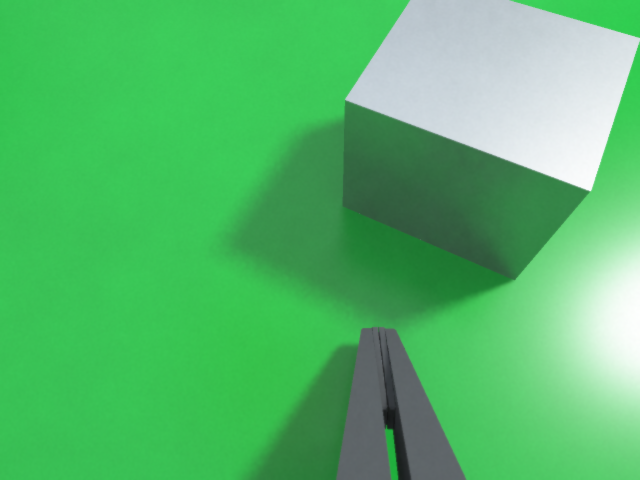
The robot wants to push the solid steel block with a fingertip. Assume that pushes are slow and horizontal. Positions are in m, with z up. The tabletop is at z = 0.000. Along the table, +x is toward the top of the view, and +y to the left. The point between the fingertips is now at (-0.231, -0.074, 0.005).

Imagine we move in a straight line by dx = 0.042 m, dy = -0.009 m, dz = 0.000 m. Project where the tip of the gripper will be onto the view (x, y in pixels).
(402, 189)

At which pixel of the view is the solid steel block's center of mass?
(471, 133)

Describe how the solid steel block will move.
It slides, and turns clockwise by about 15° (seen from above).
